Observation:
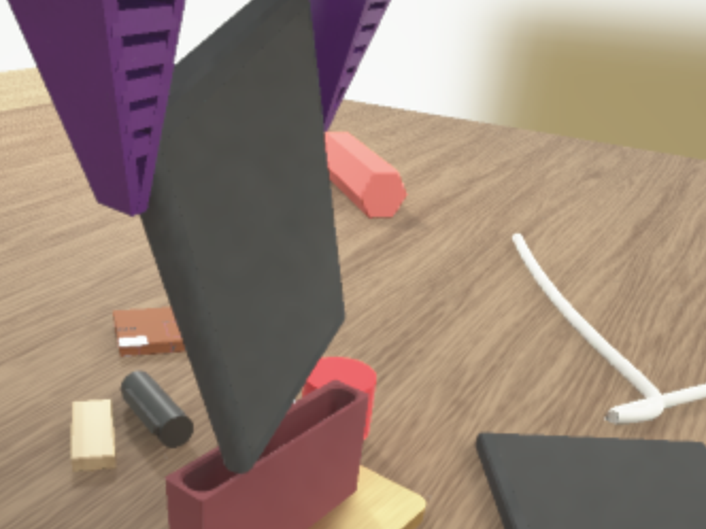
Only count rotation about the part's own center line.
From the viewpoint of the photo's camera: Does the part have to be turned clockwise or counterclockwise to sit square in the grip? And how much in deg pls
1° counterclockwise

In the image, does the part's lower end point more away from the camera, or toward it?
Away

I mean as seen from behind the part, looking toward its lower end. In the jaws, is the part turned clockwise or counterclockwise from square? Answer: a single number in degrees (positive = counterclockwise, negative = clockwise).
-1
